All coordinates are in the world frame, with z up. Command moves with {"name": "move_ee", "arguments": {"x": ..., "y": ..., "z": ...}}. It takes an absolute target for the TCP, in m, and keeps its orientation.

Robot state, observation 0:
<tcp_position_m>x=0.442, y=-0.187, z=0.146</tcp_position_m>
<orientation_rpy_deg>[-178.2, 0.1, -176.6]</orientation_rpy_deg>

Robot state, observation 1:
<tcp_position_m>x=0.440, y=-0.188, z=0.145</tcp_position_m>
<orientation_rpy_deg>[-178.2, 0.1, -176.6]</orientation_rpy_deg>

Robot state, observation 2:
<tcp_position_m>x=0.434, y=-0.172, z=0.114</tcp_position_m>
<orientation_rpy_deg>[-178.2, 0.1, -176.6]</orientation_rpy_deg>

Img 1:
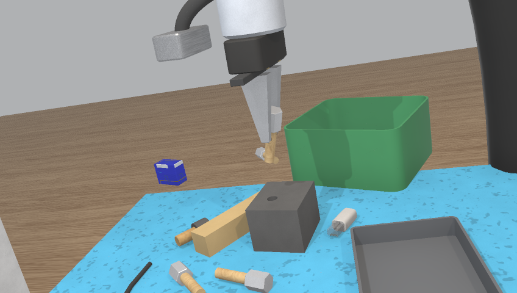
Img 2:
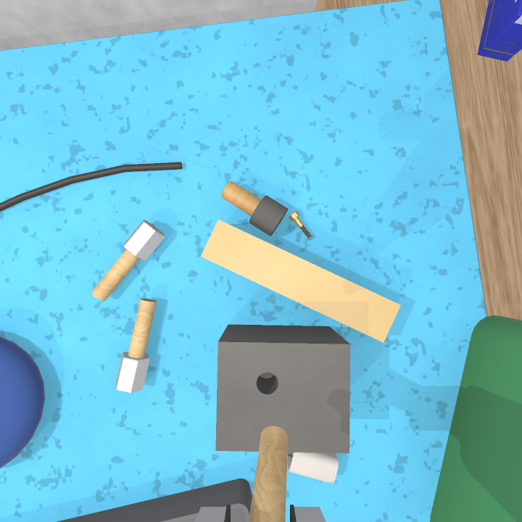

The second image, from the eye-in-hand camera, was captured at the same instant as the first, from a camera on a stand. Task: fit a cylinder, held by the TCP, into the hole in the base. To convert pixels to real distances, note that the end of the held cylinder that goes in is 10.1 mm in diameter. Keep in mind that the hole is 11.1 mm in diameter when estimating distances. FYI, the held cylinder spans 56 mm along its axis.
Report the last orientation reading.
[-178.2, 0.1, -176.6]
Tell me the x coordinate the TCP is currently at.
0.434 m
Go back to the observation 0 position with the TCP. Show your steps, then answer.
Now at x=0.434, y=-0.172, z=0.114
Move by x=0.008, y=-0.015, z=0.032
x: 0.434 + 0.008 = 0.442
y: -0.172 - 0.015 = -0.187
z: 0.114 + 0.032 = 0.146
=> {"name": "move_ee", "arguments": {"x": 0.442, "y": -0.187, "z": 0.146}}
